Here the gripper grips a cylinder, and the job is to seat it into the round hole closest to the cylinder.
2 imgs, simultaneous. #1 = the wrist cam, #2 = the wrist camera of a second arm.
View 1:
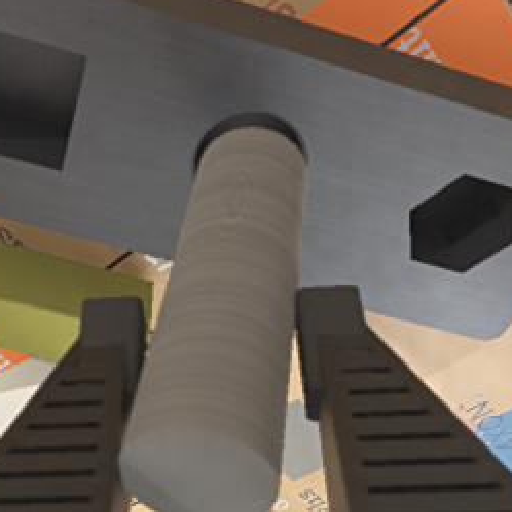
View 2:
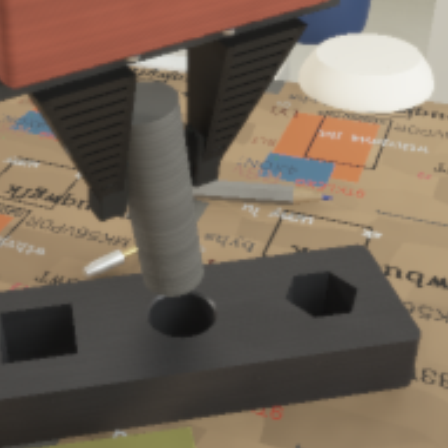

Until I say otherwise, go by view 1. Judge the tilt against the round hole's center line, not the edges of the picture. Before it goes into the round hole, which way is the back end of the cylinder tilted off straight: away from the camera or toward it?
The back end is tilted 3° away from the camera.
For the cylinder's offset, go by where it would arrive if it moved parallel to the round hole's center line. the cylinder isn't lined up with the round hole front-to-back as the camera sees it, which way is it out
forward, toward the camera
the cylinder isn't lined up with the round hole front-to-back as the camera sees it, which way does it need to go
back, away from the camera
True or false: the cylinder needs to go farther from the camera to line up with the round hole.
True
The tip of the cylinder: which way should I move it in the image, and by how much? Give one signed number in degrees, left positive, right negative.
9°
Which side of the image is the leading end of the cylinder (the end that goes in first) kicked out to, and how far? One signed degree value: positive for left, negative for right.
-9°
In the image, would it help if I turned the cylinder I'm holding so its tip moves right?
No
